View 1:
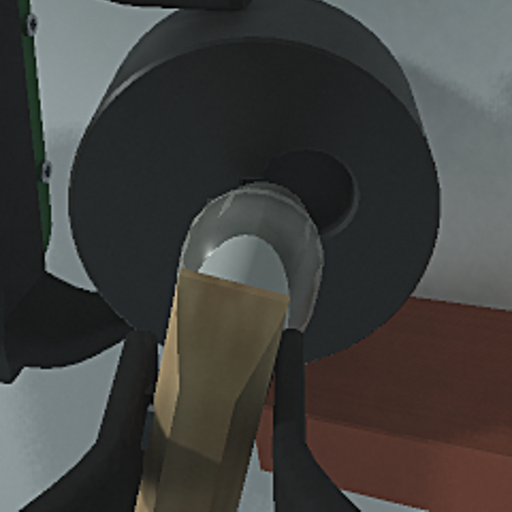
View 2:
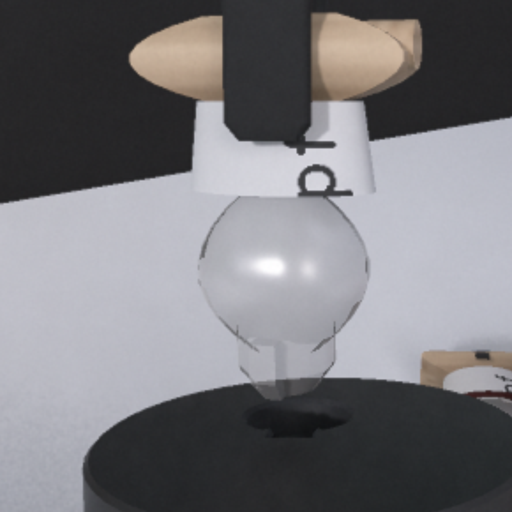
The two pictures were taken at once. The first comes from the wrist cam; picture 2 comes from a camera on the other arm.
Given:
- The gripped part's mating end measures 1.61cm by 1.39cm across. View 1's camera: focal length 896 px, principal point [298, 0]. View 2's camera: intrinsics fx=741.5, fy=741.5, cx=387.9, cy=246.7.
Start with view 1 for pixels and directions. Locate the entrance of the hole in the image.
[306, 196]
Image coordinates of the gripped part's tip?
[268, 211]
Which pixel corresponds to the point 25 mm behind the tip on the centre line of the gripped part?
[238, 310]
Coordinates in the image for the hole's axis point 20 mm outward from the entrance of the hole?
[307, 266]
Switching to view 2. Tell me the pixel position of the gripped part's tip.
[288, 384]
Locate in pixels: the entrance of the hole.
[299, 413]
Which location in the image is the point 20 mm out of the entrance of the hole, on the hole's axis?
[298, 283]
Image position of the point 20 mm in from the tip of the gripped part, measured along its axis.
[283, 248]
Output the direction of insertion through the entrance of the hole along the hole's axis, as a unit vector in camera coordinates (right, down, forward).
[0.00, 1.00, 0.09]
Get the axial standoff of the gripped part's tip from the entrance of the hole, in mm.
6.2
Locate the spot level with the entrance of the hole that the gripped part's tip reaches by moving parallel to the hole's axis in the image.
[288, 426]
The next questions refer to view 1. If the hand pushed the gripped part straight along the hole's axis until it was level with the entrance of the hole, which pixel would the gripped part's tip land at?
[269, 191]
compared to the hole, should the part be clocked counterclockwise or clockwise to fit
counterclockwise
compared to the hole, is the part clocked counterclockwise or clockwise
clockwise
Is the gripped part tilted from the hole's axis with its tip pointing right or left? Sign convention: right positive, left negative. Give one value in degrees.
+7.0
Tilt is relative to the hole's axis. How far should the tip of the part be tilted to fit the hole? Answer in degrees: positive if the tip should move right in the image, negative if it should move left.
-7.0°
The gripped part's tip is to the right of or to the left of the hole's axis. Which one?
left
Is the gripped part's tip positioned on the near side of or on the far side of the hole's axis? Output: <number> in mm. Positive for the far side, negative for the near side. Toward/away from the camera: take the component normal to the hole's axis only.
-0.6
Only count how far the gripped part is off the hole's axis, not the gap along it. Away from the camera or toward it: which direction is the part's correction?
Away from the camera.
